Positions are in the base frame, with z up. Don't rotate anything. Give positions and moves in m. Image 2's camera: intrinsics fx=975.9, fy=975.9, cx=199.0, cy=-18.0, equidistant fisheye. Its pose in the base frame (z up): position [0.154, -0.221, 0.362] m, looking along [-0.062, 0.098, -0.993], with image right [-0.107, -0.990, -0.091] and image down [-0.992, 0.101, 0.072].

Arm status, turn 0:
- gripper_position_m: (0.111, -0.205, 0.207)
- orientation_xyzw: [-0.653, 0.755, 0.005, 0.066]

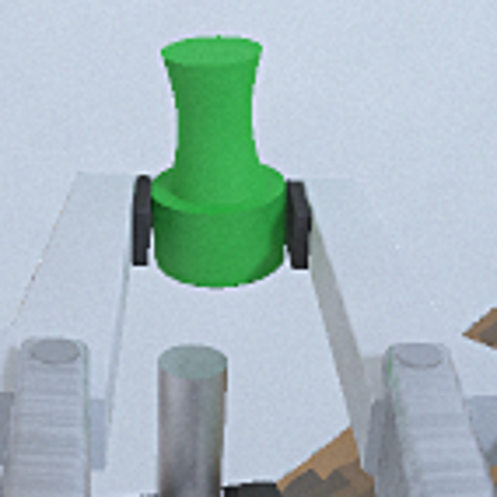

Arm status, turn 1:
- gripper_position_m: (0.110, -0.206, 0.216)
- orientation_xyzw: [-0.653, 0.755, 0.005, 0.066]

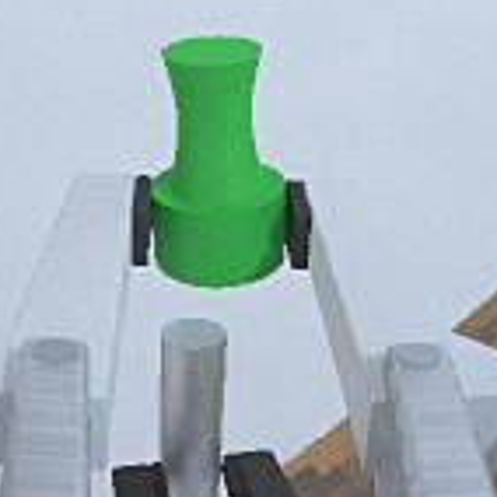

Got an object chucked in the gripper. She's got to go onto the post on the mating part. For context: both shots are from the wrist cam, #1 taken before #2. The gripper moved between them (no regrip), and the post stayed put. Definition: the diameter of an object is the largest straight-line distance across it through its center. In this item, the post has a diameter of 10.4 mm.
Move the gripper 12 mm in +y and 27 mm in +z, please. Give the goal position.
(0.110, -0.194, 0.243)

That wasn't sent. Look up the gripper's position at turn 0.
(0.111, -0.205, 0.207)

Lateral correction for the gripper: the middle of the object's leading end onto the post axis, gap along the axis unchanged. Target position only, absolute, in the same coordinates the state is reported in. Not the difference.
(0.110, -0.203, 0.220)
